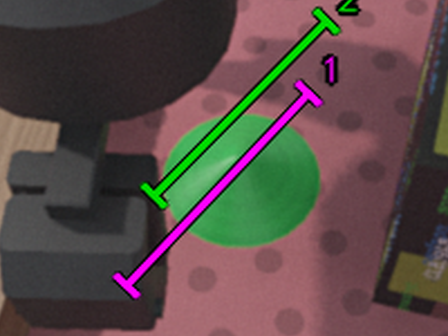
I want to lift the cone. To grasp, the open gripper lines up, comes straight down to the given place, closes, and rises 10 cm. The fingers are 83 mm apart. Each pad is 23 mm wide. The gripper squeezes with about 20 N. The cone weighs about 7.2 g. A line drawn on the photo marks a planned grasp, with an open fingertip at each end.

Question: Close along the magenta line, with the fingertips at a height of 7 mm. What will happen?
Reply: It slips out of the fingers as they lift.
